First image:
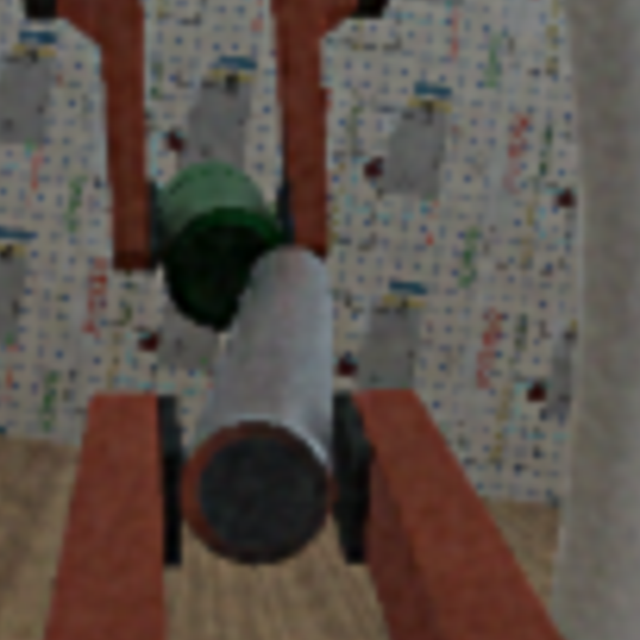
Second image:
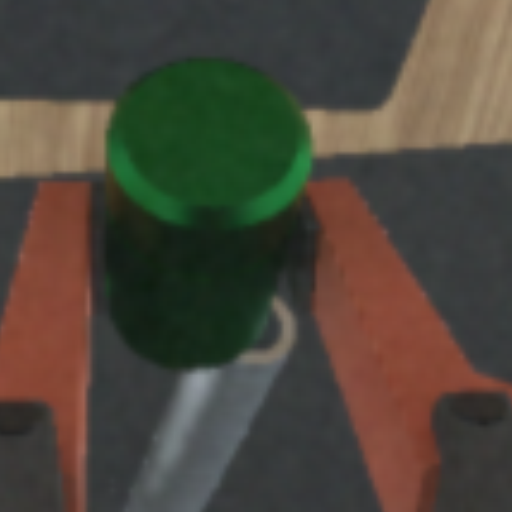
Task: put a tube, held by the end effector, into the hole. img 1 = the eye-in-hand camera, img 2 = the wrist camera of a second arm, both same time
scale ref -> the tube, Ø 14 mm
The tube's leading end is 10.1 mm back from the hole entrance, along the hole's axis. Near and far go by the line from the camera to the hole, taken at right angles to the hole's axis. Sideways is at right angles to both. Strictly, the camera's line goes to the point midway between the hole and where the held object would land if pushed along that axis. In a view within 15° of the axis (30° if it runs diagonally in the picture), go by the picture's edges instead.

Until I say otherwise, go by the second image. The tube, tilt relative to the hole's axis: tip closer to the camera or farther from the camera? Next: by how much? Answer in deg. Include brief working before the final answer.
Tip at [249, 323]
50 mm back along its center line: [181, 470]
If it were straight, that would be at [220, 435]
The difference has a component of 44.2 px closer to the camera
At about 5.04 px/mm, that's 44.2 / 5.04 = 8.8 mm
Its back end leans asin(8.8 / 50) = 10° that way, so its tip points farther from the camera
Answer: Farther, 10 degrees

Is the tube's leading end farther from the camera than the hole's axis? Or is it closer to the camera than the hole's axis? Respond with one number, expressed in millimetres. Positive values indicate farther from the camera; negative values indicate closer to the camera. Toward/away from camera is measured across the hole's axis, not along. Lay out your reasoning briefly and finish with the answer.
The second image: tip at [249, 323], hole at [188, 296]
The first image: tip at [289, 287], hole at [228, 270]
Let g be the gap along the axis, d the offset away from the second image's camera, and s the offset to the right in the second image
s ≈ 9.4 mm
In the second image it looks 2.9 mm out along the axis: 0.45 g - 0.89 d + 0.06 s = 2.9
In the first image it looks 6.0 mm out along the axis: 0.29 g + 0.95 d + 0.08 s = 6.0
Solving: g = 10.0 mm, d = 2.5 mm
Answer: 2.5

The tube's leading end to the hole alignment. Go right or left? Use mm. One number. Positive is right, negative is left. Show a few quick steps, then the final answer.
Tip at [249, 323], hole at [188, 296]
Gap along the axis ≈ 10.1 mm
Pushed straight in, it lands at [257, 293]
Its miss has a component of 66.9 px right
Scale that way ≈ 7.13 px/mm
Offset = 66.9 / 7.13 = 9.4 mm
Answer: -9.4

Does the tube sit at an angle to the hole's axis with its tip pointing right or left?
Right
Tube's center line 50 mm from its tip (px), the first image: [281, 340]
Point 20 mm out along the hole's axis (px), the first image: [238, 304]
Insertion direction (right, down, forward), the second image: [0.00, -0.58, -0.81]
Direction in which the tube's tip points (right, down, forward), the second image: [0.15, -0.69, -0.71]
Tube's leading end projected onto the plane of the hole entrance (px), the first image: [282, 271]

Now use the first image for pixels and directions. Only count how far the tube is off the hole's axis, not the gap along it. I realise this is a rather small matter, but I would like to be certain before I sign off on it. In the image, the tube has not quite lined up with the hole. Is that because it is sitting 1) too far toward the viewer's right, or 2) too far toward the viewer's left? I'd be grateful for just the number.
1

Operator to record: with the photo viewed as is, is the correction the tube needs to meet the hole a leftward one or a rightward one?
Leftward
